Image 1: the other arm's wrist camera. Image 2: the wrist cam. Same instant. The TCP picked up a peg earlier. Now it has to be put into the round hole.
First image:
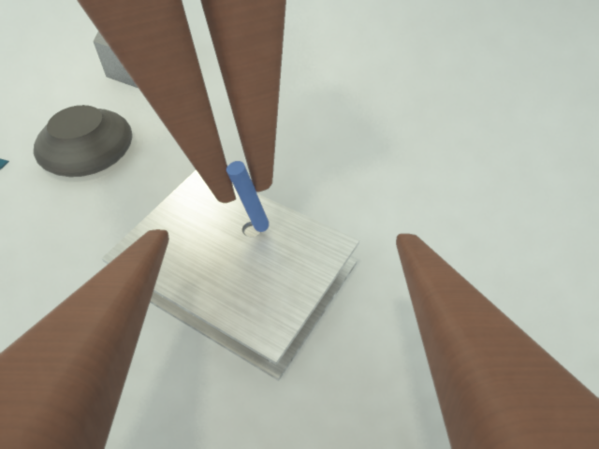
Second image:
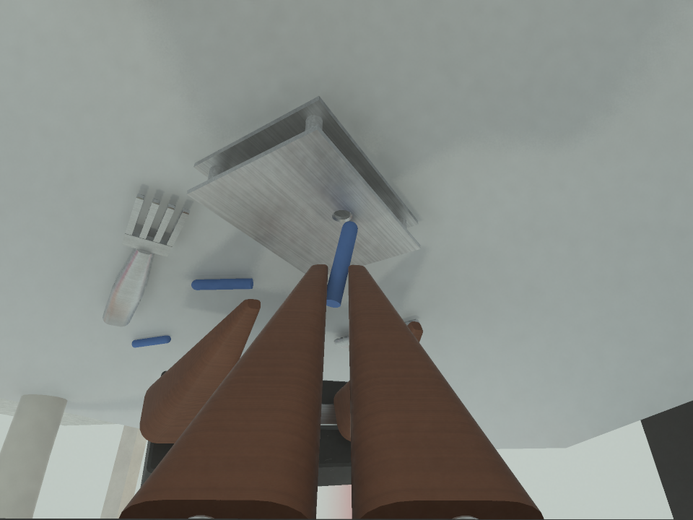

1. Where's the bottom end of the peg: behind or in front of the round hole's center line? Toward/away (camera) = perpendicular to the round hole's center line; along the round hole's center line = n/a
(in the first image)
in front
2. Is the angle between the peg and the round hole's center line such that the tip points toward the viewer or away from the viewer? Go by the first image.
away
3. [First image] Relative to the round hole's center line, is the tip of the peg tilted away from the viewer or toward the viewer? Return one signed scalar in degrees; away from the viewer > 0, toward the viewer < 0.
3
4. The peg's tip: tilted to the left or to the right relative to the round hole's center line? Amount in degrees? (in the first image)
right, 11 degrees
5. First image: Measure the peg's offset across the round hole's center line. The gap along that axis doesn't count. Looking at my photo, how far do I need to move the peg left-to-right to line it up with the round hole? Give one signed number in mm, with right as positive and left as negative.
-4 mm
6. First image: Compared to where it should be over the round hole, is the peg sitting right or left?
right
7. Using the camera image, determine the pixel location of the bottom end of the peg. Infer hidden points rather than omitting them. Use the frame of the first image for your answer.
(263, 228)
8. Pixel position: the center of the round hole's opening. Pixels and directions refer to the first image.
(252, 229)
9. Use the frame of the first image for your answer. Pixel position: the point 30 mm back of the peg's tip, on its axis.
(237, 171)
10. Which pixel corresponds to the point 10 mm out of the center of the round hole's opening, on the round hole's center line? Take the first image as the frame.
(249, 210)
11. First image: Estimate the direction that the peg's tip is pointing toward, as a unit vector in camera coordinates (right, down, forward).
[0.20, 0.56, 0.80]
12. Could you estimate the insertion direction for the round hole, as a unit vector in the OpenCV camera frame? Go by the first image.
[0.02, 0.64, 0.77]
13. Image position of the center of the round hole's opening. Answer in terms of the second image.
(342, 216)
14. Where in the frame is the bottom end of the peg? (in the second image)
(351, 222)
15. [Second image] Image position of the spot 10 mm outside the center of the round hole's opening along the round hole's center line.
(341, 240)
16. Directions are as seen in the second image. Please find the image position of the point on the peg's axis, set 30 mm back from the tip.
(333, 298)
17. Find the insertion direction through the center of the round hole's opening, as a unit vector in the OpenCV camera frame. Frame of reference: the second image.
[0.00, -0.87, 0.50]
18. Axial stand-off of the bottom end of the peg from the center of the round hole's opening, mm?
1 mm
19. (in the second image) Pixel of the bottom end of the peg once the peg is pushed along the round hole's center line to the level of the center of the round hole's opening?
(351, 220)
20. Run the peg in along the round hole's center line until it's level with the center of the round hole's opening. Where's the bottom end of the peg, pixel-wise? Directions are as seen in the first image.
(263, 230)
